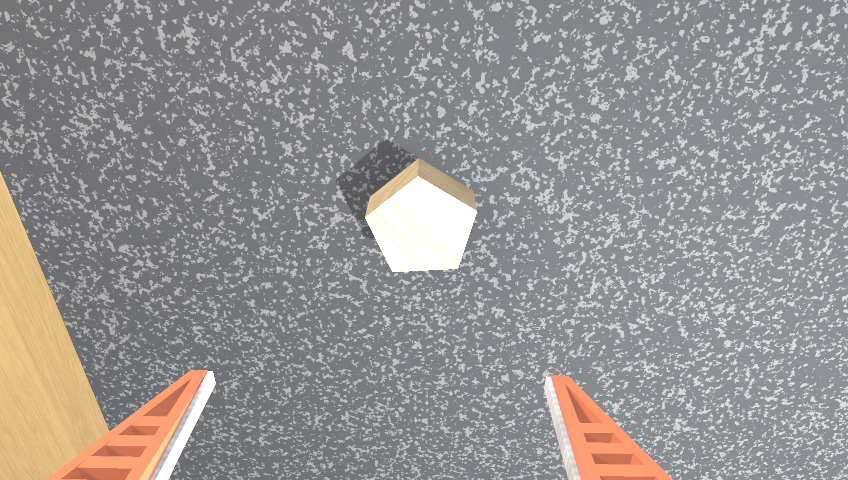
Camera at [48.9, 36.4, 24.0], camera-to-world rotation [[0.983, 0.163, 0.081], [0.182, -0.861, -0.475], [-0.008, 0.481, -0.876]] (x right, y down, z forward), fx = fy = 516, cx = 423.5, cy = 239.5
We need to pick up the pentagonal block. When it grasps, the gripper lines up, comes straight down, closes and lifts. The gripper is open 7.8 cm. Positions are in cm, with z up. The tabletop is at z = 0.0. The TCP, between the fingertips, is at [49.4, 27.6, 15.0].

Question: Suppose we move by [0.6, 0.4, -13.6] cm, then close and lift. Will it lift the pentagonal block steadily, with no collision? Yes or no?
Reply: No

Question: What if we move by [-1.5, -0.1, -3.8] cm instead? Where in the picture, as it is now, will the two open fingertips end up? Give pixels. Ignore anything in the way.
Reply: [209, 281] and [470, 285]

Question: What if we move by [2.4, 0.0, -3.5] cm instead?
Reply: [338, 305] and [599, 309]

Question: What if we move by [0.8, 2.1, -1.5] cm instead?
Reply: [268, 275] and [588, 280]

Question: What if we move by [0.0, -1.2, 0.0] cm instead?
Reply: [215, 411] and [530, 416]

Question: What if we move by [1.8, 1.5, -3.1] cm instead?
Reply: [320, 265] and [600, 270]

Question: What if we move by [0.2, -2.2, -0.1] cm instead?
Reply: [225, 438] and [527, 443]

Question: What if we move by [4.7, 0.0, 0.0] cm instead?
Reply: [410, 404] and [731, 409]
